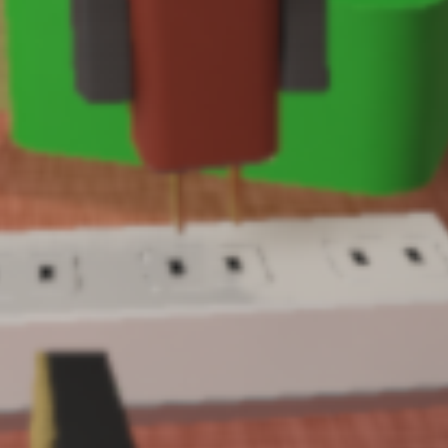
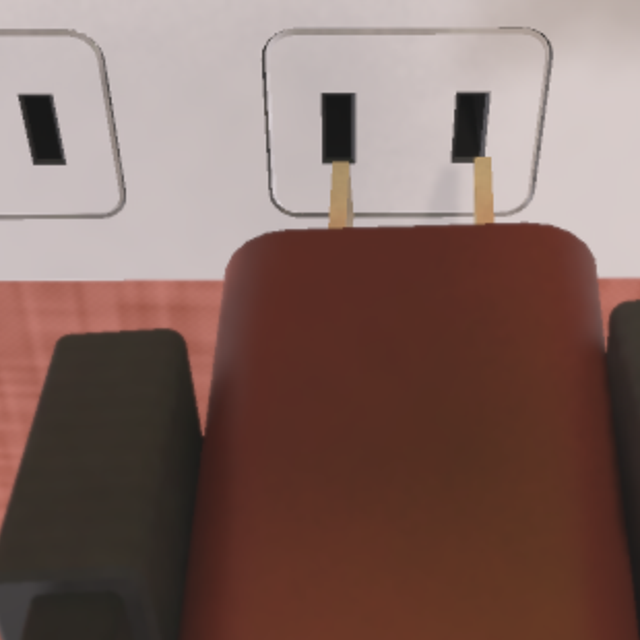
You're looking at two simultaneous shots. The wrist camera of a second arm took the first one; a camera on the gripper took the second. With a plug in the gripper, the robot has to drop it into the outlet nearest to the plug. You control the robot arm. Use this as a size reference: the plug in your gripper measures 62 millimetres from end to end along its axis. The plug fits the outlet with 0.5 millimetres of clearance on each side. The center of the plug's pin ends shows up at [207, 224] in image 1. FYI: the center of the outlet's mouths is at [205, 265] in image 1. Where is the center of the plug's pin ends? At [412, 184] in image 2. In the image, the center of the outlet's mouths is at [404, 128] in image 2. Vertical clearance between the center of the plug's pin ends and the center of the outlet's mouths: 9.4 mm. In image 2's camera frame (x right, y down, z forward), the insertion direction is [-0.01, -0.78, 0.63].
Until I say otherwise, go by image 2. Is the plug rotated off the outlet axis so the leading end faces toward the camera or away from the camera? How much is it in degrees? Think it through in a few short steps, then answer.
If it were straight, the plug would be seen about 38° from end-on
It's seen about 40° from end-on
Its rear end leans 40 - 38 = 2° away from the camera, so its leading end points toward the camera
=> Toward, 2 deg
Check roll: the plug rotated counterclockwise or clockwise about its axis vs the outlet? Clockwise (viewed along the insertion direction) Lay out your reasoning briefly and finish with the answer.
Across its leading end, its midline runs from [335, 186] to [490, 182]
Matched to the outlet, that would run from [335, 182] to [490, 186]
So it's rolled about 4° counterclockwise
=> Counterclockwise
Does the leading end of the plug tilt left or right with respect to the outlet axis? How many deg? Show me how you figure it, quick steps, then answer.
Leading end at [412, 184]
30 mm back along its center line: [410, 437]
If it were straight, that would be at [427, 428]
The difference has a component of 17.6 px left
At about 12.88 px/mm, that's 17.6 / 12.88 = 1.4 mm
Its rear end leans asin(1.4 / 30) = 3° that way, so its leading end points right
=> Right, 3 deg
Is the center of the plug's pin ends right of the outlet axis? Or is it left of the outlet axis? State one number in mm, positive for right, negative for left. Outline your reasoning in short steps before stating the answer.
Leading end at [412, 184], outlet at [404, 128]
Gap along the axis ≈ 9.4 mm
Pushed straight in, it lands at [408, 122]
Its miss has a component of 4.4 px right
Scale that way ≈ 10.4 px/mm
Offset = 4.4 / 10.4 = 0.4 mm
=> 0.4
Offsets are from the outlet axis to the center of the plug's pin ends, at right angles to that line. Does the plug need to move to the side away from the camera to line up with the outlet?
Yes
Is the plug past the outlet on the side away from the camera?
No
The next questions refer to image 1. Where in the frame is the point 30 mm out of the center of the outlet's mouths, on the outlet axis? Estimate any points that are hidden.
[206, 136]
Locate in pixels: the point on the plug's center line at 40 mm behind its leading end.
[200, 48]
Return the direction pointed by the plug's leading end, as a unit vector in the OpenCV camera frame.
[0.11, 0.90, 0.43]
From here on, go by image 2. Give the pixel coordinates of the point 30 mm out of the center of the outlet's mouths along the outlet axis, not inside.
[417, 348]
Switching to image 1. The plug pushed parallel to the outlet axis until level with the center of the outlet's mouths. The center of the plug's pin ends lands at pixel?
[206, 264]
